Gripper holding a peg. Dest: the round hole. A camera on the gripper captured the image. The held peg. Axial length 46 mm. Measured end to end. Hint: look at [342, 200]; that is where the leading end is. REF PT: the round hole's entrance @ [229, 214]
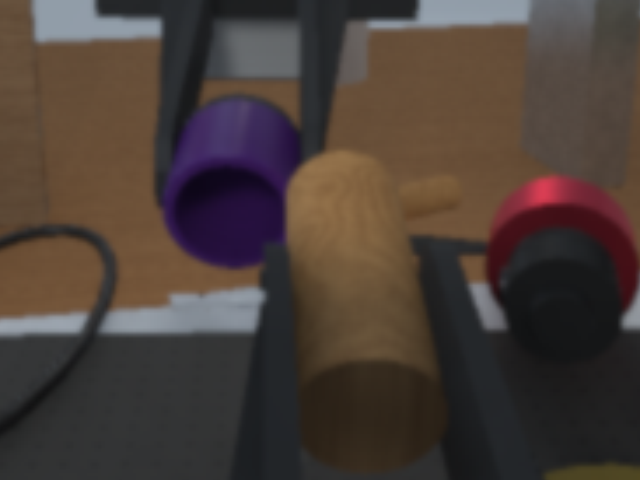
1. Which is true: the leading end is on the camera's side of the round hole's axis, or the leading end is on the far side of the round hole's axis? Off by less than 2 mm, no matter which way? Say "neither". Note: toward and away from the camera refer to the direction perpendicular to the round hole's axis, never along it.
camera's side

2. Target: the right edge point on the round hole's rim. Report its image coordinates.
[286, 220]

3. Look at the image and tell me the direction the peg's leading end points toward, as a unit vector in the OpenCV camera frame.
[0.03, -0.47, 0.88]

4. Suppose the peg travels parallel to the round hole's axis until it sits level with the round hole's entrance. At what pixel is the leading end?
[342, 184]

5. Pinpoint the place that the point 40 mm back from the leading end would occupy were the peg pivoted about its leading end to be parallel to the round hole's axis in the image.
[344, 379]
